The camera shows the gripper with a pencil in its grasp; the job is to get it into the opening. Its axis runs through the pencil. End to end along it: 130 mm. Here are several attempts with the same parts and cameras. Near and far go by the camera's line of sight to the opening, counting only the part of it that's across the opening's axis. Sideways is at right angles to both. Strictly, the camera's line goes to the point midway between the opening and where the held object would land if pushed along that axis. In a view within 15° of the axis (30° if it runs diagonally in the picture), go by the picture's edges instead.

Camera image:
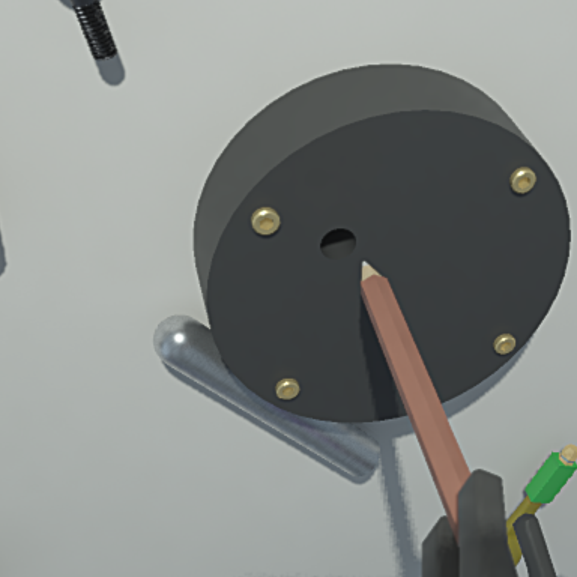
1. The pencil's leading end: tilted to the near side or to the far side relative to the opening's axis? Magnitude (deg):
Far side, 3°
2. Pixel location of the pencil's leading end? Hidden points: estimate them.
[364, 262]

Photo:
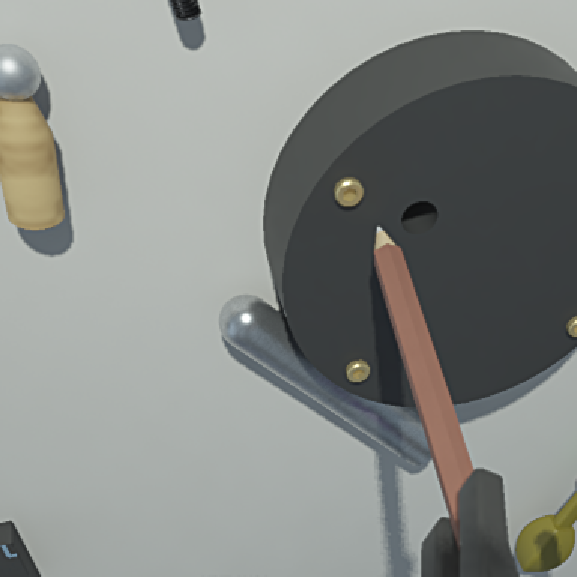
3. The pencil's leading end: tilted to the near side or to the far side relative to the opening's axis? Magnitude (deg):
Near side, 2°
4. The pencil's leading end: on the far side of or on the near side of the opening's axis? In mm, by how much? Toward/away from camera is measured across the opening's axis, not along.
Near side, 4.4 mm
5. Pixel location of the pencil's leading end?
[378, 228]

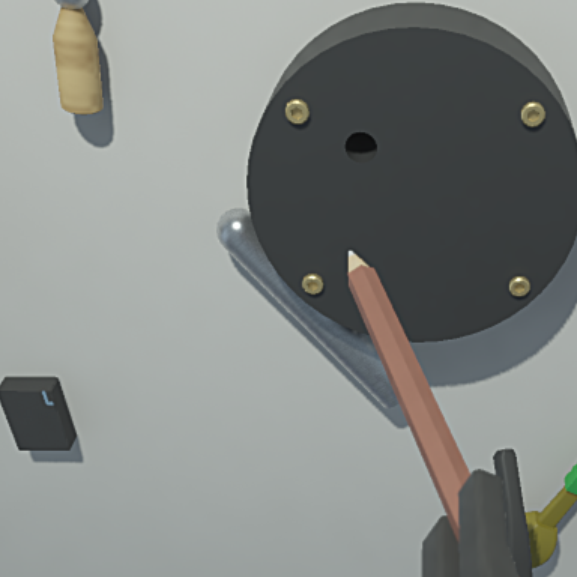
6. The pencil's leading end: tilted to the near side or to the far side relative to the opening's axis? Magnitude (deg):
Near side, 3°
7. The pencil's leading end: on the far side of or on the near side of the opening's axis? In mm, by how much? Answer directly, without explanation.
Far side, 3.0 mm
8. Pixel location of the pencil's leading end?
[350, 252]

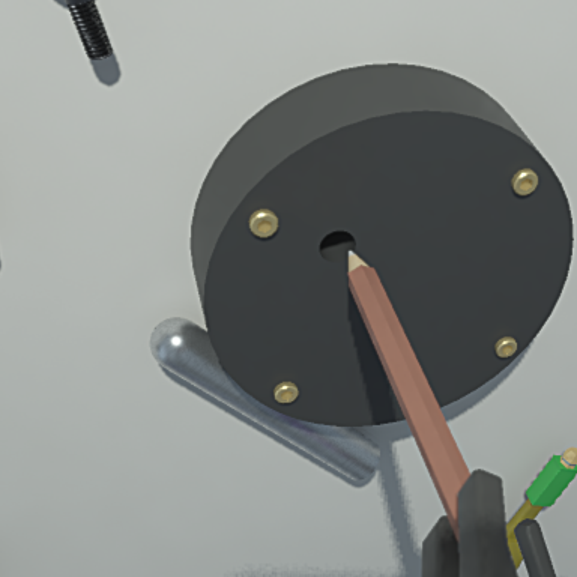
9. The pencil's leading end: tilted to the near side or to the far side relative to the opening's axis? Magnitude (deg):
0°
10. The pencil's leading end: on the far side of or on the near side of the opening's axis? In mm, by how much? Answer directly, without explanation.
Near side, 2.4 mm
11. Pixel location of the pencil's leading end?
[350, 252]

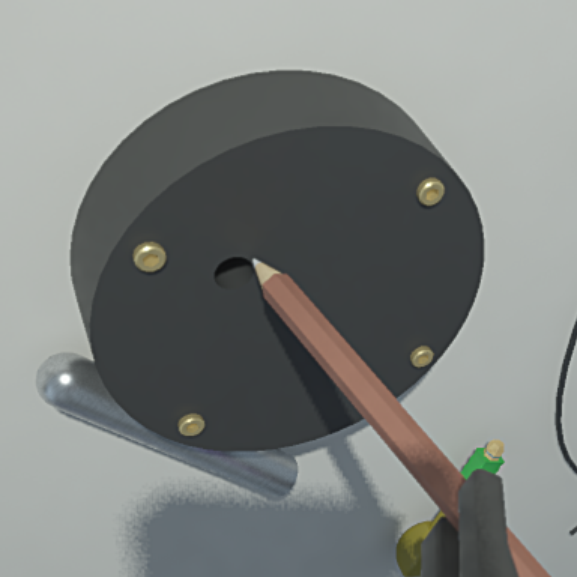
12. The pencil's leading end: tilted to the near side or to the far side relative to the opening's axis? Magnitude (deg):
Near side, 3°
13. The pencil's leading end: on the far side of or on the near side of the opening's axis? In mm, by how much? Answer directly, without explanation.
Near side, 2.0 mm
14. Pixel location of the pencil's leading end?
[254, 260]

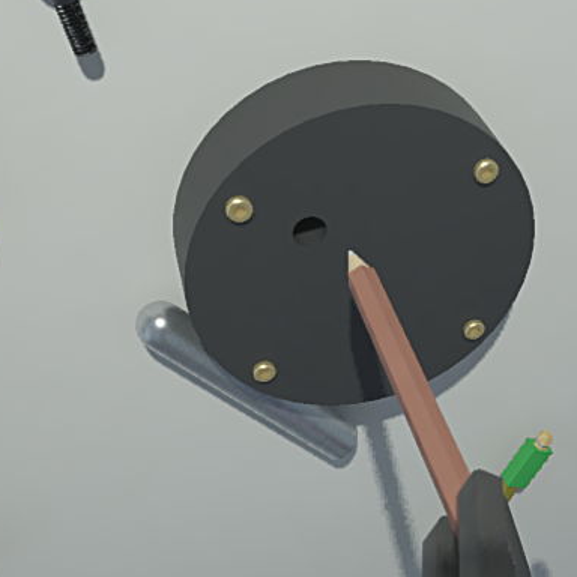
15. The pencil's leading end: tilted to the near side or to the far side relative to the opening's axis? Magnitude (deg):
0°
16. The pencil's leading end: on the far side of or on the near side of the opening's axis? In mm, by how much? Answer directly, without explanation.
Near side, 7.1 mm
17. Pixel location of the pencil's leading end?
[350, 252]

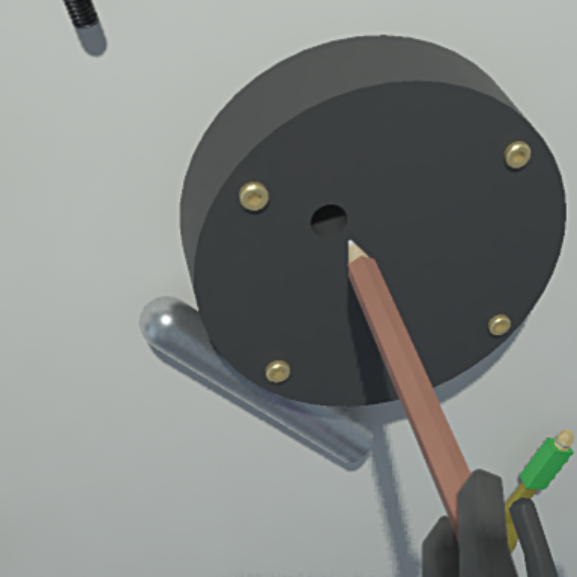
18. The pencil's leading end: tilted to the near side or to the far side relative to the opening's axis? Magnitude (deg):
Near side, 1°
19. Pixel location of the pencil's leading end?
[350, 241]

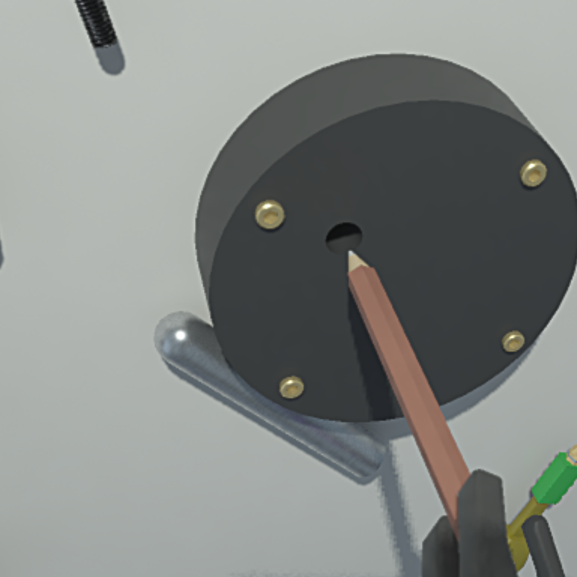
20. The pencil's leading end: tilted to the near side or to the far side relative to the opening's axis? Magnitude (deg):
0°
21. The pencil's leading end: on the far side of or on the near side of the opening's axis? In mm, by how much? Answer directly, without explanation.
0.0 mm
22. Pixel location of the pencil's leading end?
[350, 252]
